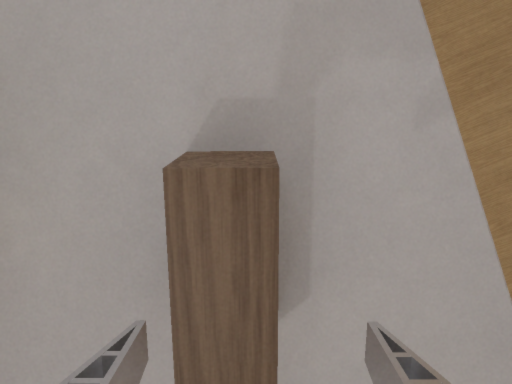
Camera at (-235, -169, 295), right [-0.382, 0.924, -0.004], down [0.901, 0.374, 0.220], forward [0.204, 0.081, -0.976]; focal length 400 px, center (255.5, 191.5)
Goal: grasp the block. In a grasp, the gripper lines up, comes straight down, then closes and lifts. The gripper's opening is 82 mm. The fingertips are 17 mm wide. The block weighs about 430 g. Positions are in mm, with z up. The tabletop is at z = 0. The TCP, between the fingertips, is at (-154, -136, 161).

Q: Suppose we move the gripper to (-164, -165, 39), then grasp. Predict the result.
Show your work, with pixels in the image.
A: Open fingertips: (160, 205) and (284, 206)
Their height above the table: 39 mm
Way in: clear.
The fingers overlap it by 39 mm from their tips.
Width at the pads: 64 mm
Once gripped, the pads press on it head-on.
Weight: about 430 g
Center of mass: (228, 262), 40 mm horizontally from the middle of where it's gripped
The pads can hold that.
Answer: It's held firmly, and lifts cleanly.
